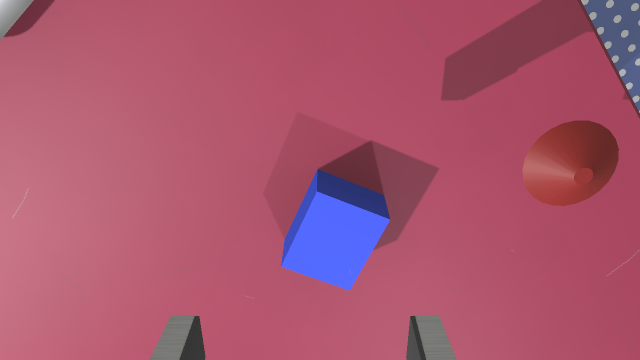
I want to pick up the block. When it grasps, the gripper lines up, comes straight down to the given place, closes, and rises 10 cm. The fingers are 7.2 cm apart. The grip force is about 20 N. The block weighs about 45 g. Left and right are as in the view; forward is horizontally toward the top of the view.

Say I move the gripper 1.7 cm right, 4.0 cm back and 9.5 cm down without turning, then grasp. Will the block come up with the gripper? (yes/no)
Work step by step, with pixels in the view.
Open fingertips: [279, 266] and [405, 266]
Their height above the table: 0.7 cm
Way in: clear.
The fingers overlap it by 2.0 cm from their tips.
They meet a corner or a slope.
That's too steep for friction to hold.
Answer: no

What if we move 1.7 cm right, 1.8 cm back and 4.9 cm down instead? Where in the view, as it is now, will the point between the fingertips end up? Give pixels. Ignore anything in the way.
[345, 287]

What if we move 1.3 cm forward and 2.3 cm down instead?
[306, 266]

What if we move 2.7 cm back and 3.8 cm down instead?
[308, 319]

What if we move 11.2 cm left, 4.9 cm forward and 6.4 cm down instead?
[48, 139]

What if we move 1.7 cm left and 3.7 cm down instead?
[268, 271]

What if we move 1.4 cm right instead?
[345, 336]
